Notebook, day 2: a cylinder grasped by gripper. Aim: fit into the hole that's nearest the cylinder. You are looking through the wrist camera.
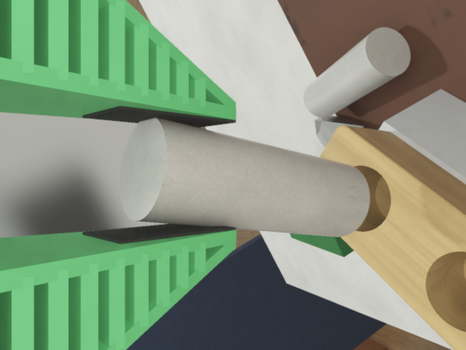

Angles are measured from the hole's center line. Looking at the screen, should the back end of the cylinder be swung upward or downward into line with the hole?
downward
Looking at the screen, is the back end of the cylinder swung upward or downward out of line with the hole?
upward
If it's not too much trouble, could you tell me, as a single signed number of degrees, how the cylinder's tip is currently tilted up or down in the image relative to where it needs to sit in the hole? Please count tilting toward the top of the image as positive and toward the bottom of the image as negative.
-8.4°
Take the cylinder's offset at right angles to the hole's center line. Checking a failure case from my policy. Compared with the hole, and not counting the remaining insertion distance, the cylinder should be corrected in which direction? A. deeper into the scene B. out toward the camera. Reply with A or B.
A
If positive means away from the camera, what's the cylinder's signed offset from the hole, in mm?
-5.5 mm
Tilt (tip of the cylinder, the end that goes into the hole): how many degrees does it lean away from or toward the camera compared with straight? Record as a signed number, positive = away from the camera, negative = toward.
-3.6°
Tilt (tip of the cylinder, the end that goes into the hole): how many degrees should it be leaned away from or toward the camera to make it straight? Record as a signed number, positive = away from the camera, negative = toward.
3.6°
